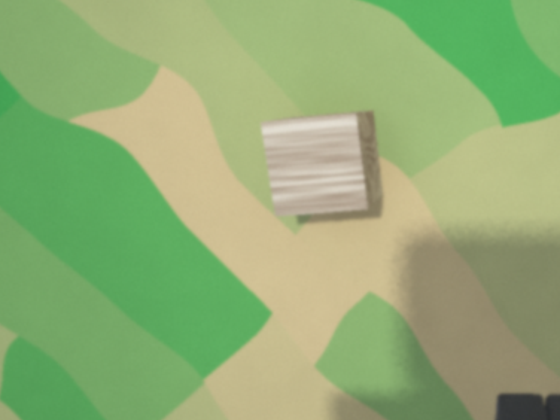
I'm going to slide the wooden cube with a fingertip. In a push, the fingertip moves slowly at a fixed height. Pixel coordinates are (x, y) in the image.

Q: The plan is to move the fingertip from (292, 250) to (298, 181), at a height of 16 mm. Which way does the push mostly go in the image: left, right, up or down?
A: up

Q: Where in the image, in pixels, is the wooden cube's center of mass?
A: (326, 160)

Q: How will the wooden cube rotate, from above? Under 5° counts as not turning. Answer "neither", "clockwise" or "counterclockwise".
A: clockwise
